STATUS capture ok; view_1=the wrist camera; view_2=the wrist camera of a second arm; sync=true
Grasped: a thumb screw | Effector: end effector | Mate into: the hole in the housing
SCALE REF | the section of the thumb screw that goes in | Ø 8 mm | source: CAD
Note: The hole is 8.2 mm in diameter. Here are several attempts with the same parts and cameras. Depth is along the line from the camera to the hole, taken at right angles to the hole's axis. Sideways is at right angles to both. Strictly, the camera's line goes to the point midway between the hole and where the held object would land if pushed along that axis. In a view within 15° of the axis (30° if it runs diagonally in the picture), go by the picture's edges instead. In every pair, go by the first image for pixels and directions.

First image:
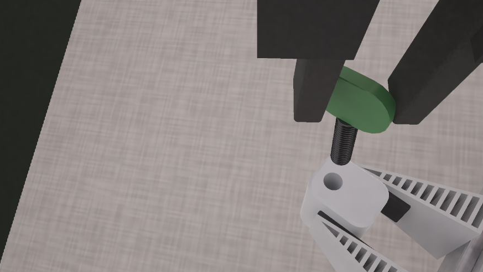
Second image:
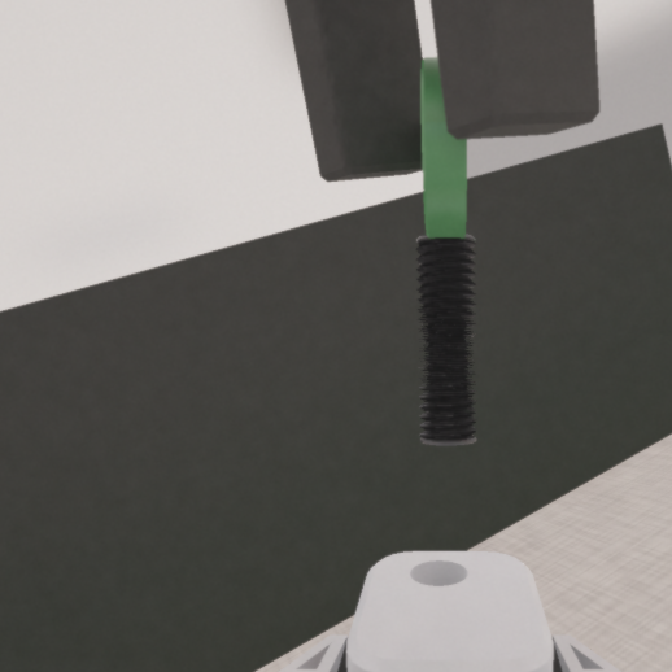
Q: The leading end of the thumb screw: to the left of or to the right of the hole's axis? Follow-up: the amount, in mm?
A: left, 0.8 mm

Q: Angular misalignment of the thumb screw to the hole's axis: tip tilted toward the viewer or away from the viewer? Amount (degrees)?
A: toward, 1°

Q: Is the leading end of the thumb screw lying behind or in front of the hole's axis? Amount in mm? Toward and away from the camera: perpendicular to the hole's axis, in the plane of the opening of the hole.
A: behind, 1.6 mm

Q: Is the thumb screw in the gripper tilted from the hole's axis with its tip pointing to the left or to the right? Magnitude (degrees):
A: right, 5°
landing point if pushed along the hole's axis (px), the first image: (332, 177)

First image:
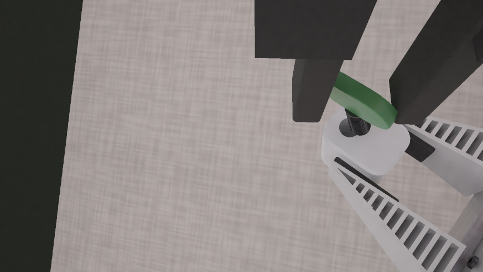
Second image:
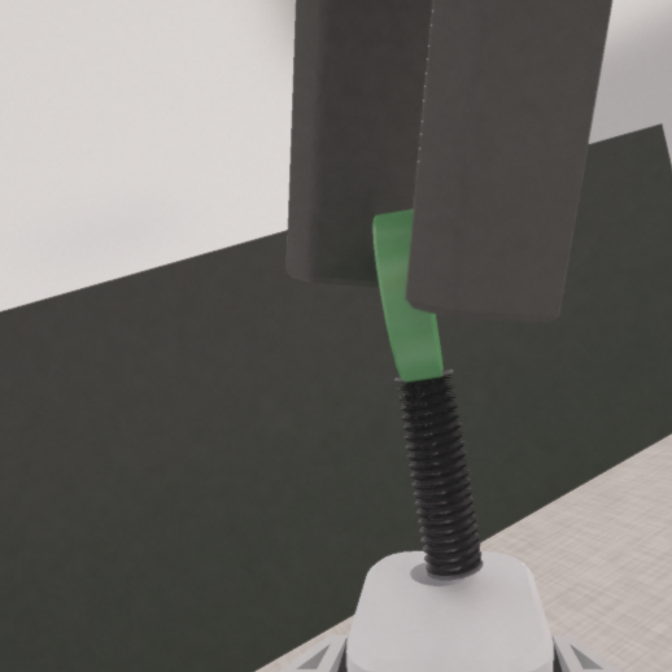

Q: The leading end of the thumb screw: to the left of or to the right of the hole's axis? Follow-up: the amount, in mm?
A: right, 4.0 mm

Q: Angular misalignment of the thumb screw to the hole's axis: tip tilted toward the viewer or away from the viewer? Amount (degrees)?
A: away, 7°

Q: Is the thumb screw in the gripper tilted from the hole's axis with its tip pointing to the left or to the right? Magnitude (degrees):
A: right, 8°
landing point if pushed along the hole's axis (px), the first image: (359, 128)

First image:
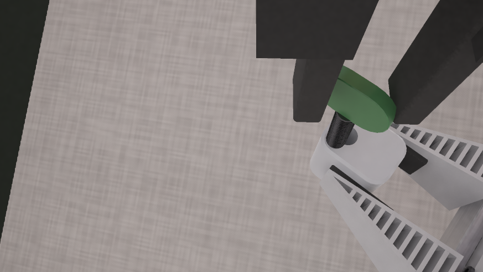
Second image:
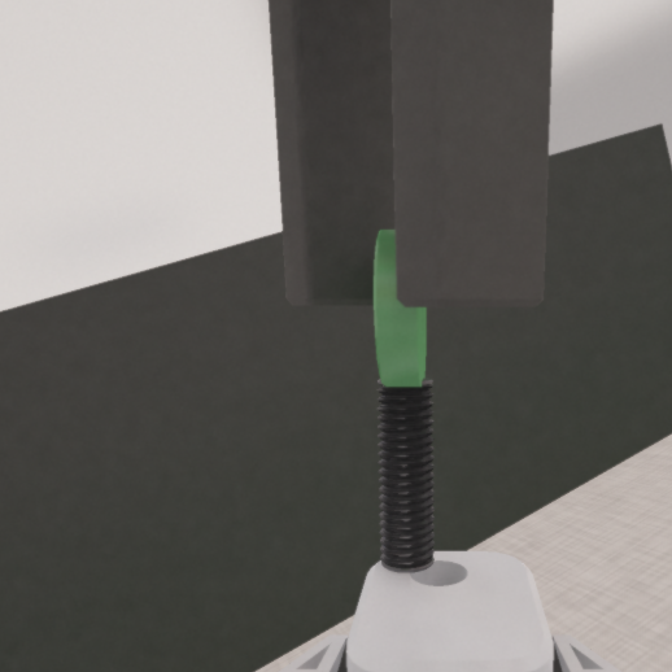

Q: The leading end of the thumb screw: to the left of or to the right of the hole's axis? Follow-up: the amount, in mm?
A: left, 3.1 mm

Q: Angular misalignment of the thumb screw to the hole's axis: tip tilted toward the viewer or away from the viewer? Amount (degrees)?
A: 0°

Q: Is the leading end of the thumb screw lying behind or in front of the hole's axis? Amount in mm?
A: in front, 4.3 mm

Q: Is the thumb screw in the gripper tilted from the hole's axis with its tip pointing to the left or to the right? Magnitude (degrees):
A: right, 2°
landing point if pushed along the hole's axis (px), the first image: (335, 140)

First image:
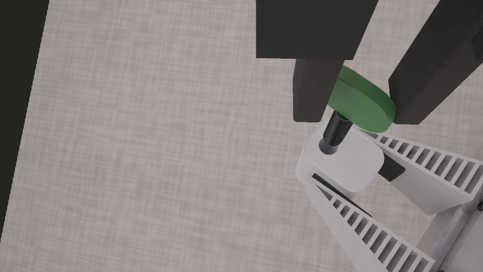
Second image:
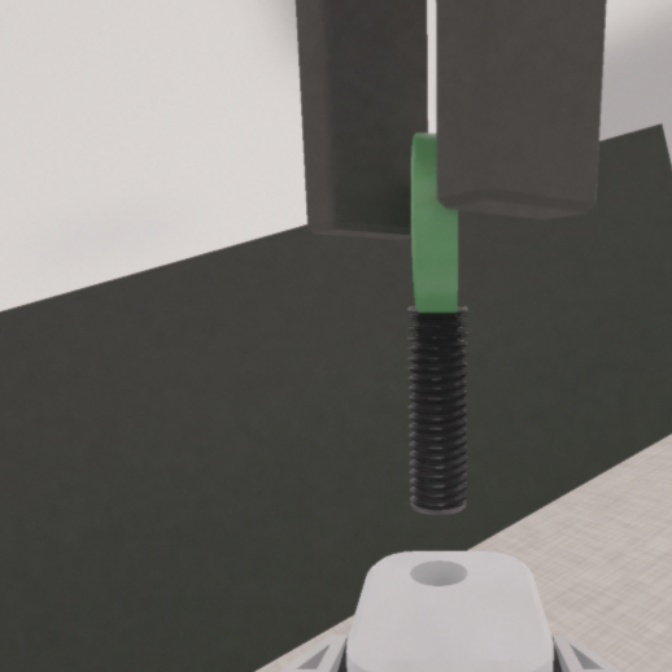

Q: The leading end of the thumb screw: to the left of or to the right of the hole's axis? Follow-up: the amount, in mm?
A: 0.0 mm

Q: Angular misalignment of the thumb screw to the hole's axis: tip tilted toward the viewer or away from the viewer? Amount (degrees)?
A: 0°

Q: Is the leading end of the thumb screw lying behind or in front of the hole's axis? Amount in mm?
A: 0.0 mm

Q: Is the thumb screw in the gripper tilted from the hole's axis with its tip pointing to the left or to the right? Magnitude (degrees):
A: 0°
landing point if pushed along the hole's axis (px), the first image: (328, 145)

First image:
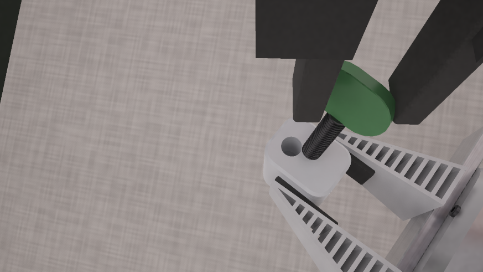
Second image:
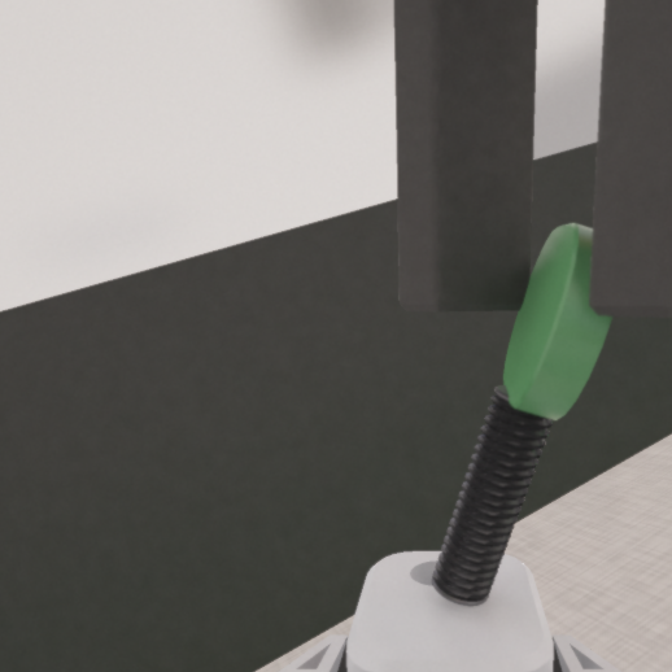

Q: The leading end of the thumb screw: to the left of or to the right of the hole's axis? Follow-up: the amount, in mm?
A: right, 7.8 mm

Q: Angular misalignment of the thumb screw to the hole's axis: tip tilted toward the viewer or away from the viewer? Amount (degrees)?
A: toward, 14°

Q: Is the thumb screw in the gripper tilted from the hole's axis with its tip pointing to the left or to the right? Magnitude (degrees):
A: left, 10°
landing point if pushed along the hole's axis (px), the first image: (310, 152)
